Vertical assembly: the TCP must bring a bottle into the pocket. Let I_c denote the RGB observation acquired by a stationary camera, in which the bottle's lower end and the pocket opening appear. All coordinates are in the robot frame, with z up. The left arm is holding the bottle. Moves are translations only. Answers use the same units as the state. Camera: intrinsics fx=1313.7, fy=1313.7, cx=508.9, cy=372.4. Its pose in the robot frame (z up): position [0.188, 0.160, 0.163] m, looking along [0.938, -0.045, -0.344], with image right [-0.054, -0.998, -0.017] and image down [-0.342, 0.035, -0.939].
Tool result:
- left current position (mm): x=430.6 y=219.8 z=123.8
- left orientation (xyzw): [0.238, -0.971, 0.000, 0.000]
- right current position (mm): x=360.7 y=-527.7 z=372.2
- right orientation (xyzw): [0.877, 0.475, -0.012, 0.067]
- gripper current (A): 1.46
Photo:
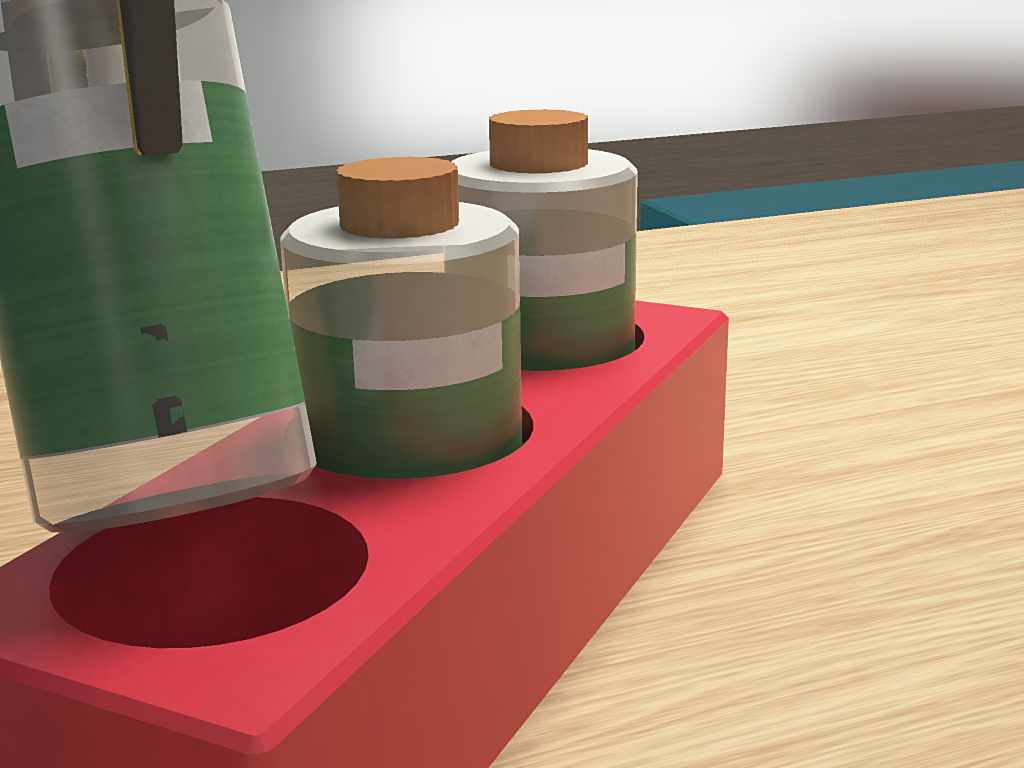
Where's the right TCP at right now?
x=360.7 y=-527.7 z=372.2

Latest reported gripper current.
1.46 A
